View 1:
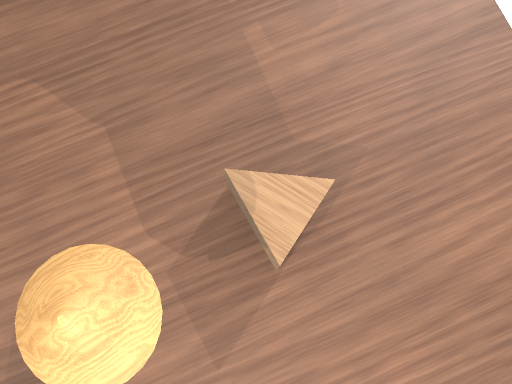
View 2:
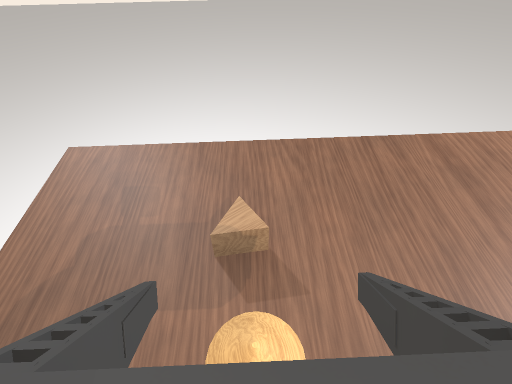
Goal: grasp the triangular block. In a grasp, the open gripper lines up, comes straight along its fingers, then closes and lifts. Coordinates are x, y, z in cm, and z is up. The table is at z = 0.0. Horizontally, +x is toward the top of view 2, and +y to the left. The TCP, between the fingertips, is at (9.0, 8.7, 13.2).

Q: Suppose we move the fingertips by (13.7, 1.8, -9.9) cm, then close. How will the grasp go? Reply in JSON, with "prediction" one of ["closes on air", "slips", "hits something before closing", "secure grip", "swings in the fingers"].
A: {"prediction": "slips"}

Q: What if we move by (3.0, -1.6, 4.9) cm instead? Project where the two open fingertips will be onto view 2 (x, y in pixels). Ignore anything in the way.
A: (183, 163) and (407, 155)
